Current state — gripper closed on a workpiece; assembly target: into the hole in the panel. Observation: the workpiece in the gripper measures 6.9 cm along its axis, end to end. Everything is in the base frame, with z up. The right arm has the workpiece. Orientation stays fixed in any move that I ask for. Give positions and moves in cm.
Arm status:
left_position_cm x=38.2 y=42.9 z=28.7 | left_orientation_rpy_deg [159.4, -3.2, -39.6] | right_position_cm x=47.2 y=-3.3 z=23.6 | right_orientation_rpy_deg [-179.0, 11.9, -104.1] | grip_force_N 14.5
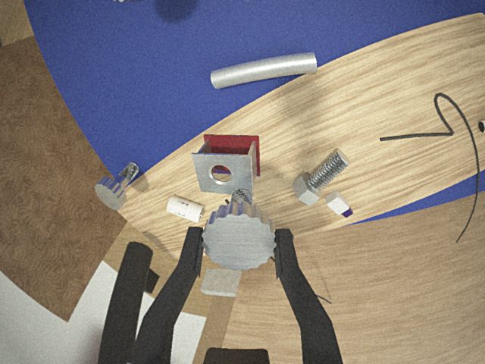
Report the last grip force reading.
14.5 N
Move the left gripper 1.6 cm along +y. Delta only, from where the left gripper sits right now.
x=0.0 y=1.6 z=0.0
